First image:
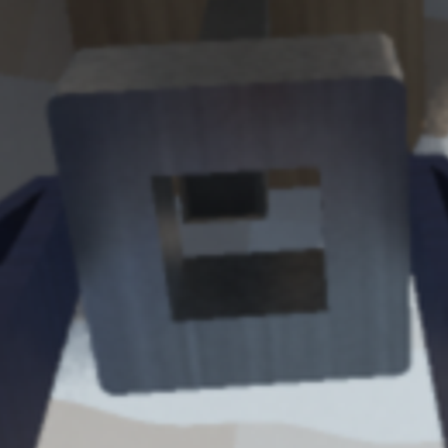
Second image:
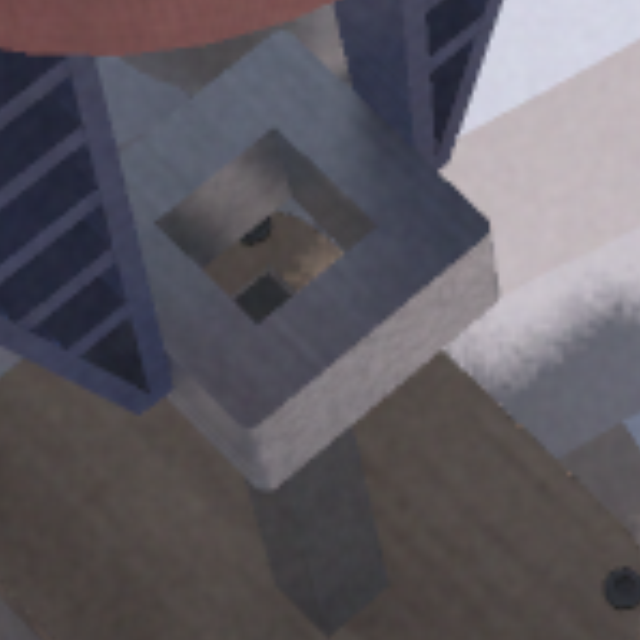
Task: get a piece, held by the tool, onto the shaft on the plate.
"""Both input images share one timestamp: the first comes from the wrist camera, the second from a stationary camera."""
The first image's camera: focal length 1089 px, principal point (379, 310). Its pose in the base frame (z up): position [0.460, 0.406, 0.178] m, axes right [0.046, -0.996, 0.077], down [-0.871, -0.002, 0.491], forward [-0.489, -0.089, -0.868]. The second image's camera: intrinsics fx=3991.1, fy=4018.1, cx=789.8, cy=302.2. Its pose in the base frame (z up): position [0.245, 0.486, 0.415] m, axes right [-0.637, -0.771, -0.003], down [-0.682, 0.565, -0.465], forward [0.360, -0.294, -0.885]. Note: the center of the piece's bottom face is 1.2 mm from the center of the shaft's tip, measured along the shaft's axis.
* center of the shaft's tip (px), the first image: (220, 186)
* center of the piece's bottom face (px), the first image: (247, 187)
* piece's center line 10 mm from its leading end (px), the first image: (244, 229)
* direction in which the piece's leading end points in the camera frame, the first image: [-0.08, -0.49, 0.87]
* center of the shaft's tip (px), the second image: (263, 318)
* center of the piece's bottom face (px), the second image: (282, 293)
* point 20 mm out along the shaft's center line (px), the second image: (237, 217)
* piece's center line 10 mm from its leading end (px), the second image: (270, 243)
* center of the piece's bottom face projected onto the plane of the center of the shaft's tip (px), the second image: (284, 299)
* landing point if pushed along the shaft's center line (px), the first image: (247, 183)
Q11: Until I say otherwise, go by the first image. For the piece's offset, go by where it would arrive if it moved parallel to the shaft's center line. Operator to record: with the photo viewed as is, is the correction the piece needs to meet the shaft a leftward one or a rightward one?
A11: Leftward
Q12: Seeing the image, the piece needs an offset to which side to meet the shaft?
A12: The left
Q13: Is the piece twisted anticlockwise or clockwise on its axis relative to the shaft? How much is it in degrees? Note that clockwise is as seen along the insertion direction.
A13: 0°
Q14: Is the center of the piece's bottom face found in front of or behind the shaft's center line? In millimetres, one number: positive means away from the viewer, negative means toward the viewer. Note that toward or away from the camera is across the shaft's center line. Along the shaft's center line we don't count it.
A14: -1
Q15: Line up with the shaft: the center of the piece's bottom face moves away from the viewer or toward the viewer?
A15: away
